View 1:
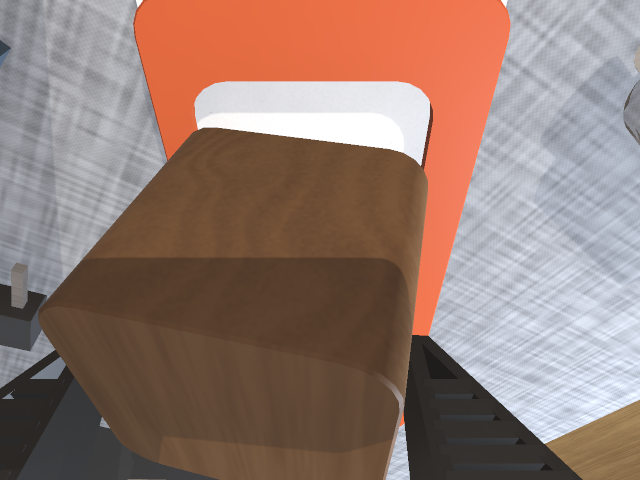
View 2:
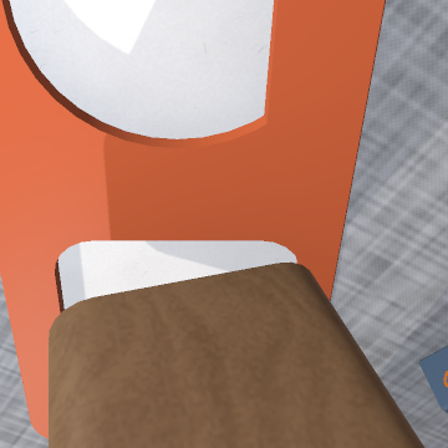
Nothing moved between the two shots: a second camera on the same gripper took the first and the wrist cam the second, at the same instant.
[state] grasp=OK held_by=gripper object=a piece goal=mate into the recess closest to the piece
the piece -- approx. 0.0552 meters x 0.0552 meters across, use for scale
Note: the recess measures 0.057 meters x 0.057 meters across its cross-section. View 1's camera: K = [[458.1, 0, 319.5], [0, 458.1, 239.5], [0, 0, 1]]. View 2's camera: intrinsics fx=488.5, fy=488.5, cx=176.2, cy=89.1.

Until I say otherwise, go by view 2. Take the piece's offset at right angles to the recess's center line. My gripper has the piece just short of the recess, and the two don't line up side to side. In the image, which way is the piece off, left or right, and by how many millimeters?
Right, 2.3 mm
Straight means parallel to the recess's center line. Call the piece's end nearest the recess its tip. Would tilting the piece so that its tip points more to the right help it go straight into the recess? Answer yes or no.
yes
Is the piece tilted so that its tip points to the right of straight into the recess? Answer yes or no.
no
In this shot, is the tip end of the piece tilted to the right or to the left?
It's tilted to the left.
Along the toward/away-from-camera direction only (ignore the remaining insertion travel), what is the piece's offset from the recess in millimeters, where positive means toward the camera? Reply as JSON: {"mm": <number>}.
{"mm": 4.5}
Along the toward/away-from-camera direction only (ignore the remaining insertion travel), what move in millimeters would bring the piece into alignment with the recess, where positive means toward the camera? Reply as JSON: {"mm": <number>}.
{"mm": -4.5}
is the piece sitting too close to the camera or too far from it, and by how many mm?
too close to the camera, 4.5 mm
